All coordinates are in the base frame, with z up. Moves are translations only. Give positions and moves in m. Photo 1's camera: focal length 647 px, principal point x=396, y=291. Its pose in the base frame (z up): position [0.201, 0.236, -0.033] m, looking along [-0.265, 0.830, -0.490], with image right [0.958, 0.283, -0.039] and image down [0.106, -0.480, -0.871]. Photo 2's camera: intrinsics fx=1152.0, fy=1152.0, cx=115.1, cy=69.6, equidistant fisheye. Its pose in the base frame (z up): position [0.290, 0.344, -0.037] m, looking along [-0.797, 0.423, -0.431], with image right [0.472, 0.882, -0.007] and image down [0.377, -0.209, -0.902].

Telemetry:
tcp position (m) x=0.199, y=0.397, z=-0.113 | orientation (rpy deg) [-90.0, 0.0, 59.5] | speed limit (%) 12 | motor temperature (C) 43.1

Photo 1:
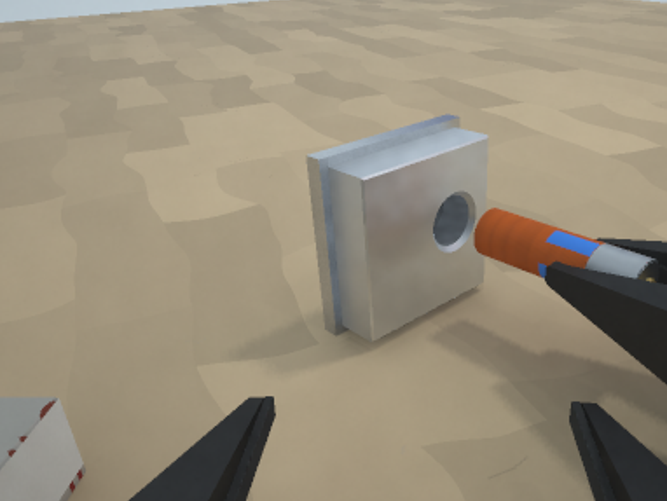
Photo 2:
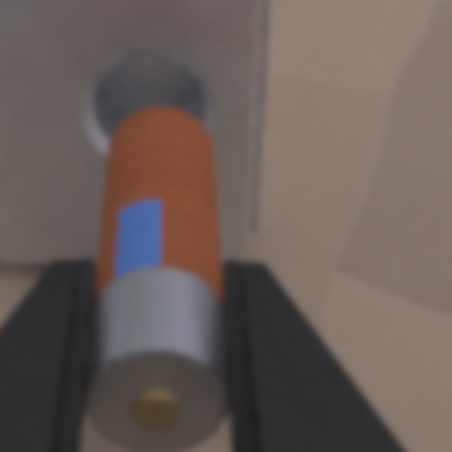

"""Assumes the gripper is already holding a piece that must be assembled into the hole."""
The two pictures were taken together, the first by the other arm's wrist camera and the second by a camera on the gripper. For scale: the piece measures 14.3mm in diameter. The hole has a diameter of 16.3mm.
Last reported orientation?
[-90.0, 0.0, 59.5]
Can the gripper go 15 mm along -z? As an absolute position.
x=0.199, y=0.397, z=-0.128
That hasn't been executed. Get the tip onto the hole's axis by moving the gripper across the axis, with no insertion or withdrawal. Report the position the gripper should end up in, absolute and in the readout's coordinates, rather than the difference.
x=0.198, y=0.396, z=-0.113
